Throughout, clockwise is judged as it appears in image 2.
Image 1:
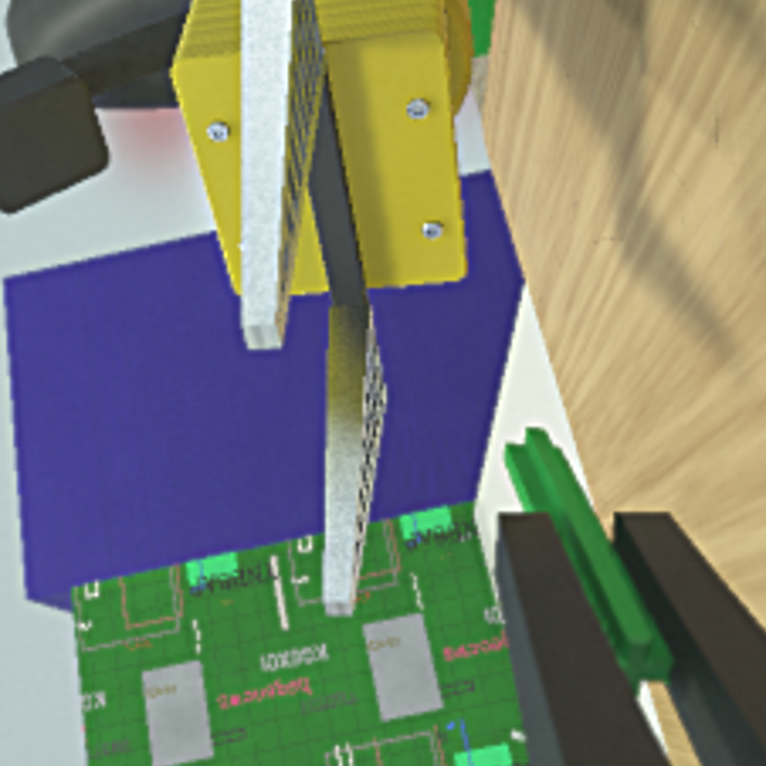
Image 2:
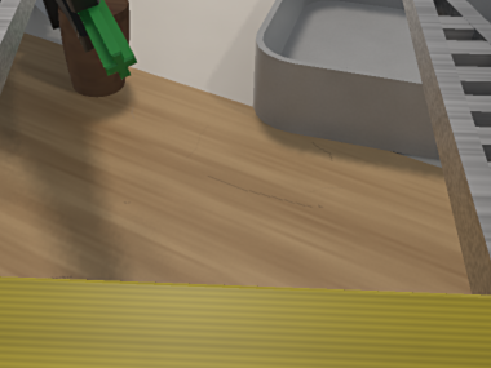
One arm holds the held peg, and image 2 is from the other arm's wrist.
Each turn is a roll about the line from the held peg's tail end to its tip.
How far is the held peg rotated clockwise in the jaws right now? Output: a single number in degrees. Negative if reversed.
-4.8
